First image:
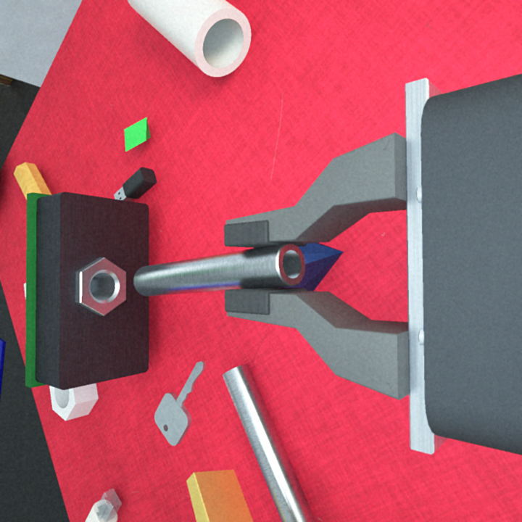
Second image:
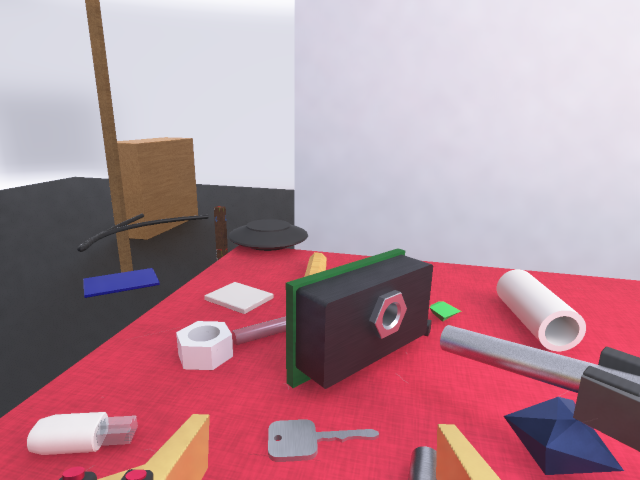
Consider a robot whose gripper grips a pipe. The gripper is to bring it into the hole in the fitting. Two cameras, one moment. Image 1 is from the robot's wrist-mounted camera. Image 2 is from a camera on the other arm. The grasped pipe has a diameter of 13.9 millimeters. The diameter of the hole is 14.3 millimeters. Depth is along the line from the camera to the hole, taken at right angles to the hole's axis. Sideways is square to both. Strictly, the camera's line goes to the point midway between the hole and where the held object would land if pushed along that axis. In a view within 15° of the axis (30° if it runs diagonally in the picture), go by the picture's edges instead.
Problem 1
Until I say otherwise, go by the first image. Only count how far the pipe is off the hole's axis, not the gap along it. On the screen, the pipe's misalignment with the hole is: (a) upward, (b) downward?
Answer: (a) upward
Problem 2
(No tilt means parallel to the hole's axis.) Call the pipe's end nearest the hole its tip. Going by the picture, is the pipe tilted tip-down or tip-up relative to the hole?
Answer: tip-down
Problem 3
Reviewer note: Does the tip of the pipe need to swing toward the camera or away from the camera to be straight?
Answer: The tip needs to swing 7.1° toward the camera.
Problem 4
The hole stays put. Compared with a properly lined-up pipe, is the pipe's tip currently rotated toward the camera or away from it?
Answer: The tip is rotated 7.1° away from the camera.
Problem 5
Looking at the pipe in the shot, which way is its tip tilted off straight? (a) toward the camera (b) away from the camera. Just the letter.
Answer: b
